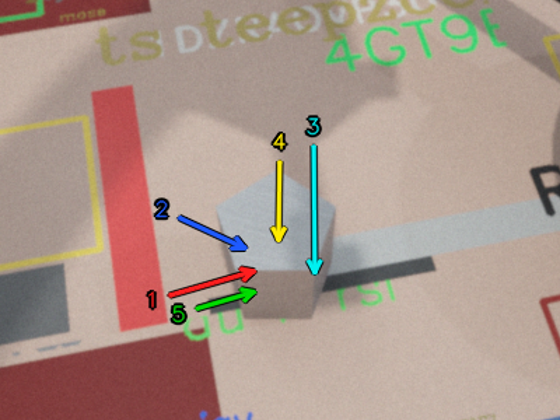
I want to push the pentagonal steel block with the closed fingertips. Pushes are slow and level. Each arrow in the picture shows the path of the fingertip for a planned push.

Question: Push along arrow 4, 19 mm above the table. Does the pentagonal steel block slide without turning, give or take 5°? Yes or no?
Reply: Yes
